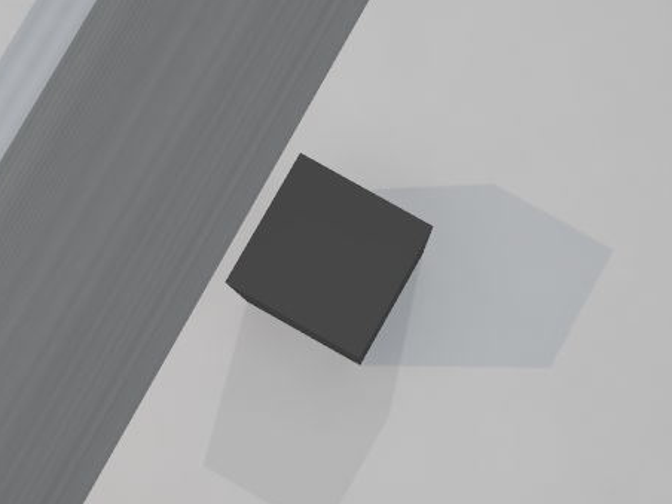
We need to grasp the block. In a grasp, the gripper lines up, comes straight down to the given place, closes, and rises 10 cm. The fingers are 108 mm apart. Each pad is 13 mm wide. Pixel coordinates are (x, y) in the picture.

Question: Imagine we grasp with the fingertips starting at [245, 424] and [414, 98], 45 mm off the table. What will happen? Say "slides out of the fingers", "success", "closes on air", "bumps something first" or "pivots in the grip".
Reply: success
